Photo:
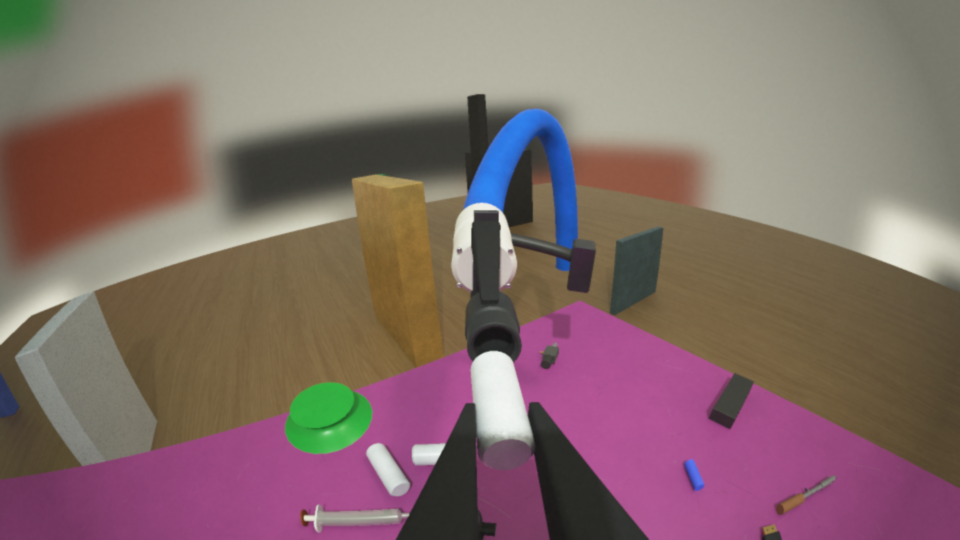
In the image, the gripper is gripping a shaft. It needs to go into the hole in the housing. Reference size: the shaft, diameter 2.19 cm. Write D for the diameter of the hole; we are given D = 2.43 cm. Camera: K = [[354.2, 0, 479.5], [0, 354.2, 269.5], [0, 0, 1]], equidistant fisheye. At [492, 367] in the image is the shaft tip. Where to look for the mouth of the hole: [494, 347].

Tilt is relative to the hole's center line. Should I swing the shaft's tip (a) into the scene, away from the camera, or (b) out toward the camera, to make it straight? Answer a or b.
a
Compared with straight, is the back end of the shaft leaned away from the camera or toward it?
Away from the camera
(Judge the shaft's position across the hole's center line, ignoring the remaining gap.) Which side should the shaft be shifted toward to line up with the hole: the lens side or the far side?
the far side
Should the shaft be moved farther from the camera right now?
Yes
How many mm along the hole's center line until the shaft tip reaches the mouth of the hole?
25 mm
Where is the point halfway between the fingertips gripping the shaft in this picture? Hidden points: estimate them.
[501, 411]
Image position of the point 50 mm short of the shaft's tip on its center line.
[504, 436]
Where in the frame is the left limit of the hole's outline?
[473, 349]
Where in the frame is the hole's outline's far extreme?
[496, 365]
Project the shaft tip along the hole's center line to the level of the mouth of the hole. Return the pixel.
[489, 343]
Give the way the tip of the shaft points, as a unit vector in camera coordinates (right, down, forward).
[-0.07, -0.31, 0.95]
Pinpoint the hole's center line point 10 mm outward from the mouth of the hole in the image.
[495, 356]
